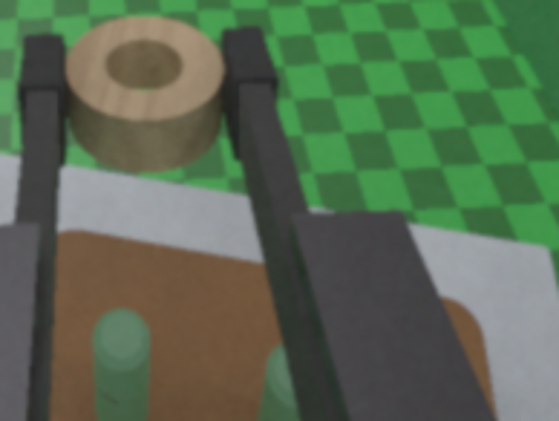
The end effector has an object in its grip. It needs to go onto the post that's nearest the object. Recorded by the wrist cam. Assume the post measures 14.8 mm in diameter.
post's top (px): [121, 335]
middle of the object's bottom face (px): [144, 115]
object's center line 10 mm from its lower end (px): [144, 74]
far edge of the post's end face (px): [121, 313]
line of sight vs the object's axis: 49°
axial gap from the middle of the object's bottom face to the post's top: 90.0 mm
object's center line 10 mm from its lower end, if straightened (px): [145, 82]
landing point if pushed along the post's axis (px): [141, 343]

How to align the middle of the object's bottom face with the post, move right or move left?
left

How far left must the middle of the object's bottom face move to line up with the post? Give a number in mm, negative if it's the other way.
+5.1

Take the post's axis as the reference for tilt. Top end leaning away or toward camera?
away
